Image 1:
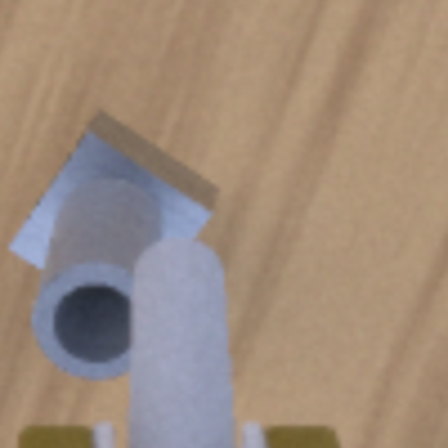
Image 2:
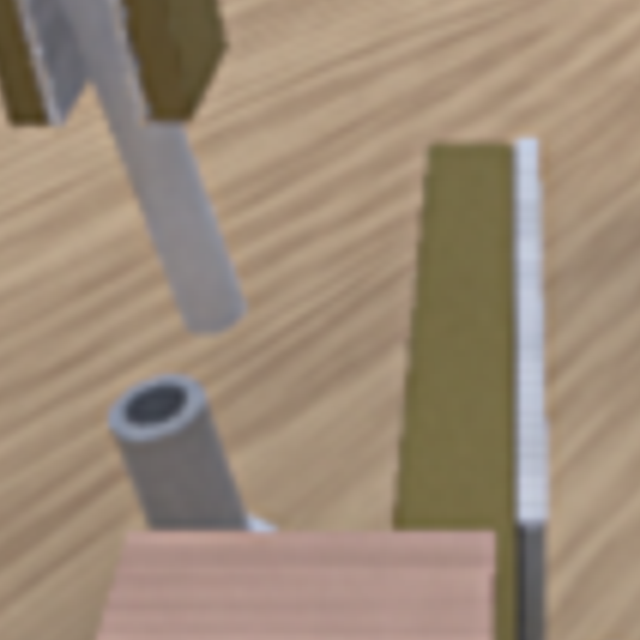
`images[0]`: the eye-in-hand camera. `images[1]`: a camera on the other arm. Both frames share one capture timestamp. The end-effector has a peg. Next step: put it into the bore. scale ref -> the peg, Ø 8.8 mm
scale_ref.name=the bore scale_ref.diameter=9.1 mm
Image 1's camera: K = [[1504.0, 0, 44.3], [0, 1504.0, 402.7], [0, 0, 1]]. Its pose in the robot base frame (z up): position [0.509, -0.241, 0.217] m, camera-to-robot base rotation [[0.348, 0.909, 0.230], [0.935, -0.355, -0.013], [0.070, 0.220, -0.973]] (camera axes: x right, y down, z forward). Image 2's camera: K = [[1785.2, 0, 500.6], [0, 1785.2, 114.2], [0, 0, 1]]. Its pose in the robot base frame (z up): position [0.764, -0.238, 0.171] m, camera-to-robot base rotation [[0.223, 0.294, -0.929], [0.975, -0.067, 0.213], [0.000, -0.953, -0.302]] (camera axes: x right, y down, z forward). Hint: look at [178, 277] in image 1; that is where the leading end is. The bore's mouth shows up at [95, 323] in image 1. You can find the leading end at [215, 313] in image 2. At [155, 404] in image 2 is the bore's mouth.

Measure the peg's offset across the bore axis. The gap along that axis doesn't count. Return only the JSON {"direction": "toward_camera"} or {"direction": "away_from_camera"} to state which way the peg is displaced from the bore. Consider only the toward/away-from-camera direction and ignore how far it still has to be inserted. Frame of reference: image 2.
{"direction": "away_from_camera"}
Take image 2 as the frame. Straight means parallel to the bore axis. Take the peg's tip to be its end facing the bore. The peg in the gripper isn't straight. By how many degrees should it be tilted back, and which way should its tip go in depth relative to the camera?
6°, tip toward the camera
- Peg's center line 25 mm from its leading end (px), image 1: [181, 415]
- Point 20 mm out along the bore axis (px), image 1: [83, 408]
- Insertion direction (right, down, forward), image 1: [0.09, -0.44, 0.89]
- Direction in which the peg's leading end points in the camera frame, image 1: [0.07, -0.53, 0.84]
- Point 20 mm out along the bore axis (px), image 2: [113, 287]
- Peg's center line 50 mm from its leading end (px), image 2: [103, 12]
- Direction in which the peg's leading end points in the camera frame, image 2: [0.18, 0.79, 0.58]
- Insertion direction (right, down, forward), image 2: [0.18, 0.85, 0.49]
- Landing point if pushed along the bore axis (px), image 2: [230, 359]
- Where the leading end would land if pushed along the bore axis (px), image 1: [179, 248]
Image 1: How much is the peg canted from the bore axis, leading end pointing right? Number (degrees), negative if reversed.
-1
